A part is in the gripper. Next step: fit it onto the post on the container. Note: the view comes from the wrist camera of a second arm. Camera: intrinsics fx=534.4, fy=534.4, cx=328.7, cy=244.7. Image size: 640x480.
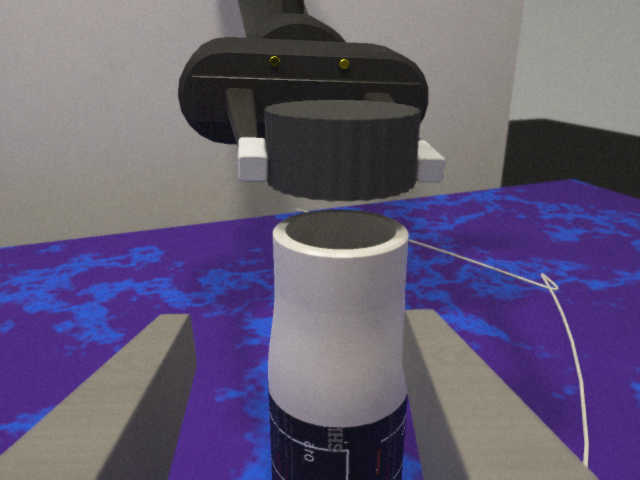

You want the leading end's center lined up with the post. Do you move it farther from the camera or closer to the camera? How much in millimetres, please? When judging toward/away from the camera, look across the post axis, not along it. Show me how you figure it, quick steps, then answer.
Leading end at (341, 180), post at (340, 228)
Gap along the axis ≈ 13.7 mm
Pushed straight on, it lands at (340, 219)
Its miss has a component of 9.9 px farther from the camera
Scale that way ≈ 0.98 px/mm
Offset = 9.9 / 0.98 = 10.1 mm
Final answer: 10.1 mm closer
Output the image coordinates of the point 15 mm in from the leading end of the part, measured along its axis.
(341, 135)
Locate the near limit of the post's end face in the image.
(340, 253)
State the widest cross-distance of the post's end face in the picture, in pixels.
130
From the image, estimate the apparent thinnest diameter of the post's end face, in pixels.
44
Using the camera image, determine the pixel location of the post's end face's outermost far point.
(340, 209)
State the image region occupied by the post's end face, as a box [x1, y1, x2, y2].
[275, 209, 405, 253]
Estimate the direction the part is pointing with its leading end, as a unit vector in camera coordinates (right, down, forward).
[-0.01, 0.93, 0.37]
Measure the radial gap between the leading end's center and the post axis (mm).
10.1
